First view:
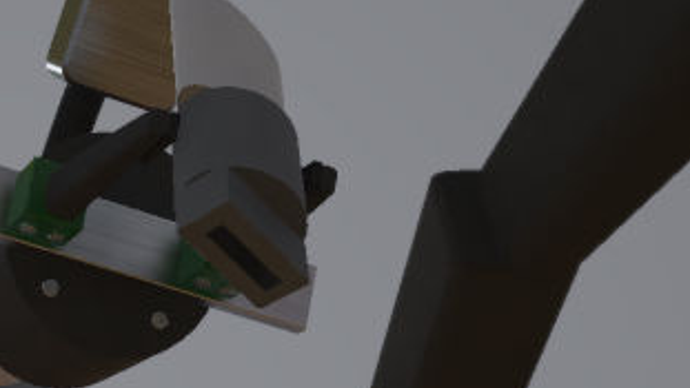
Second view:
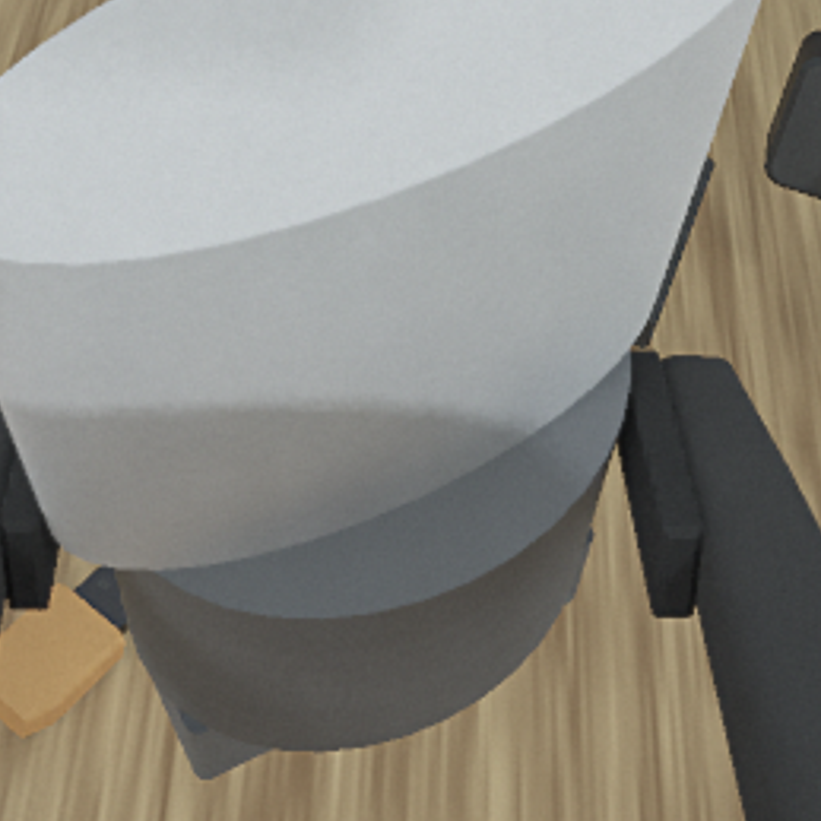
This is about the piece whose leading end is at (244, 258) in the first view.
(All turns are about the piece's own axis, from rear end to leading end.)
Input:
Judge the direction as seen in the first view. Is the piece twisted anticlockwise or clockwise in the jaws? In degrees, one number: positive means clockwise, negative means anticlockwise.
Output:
27

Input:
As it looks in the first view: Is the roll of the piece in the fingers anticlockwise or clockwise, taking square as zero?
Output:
clockwise
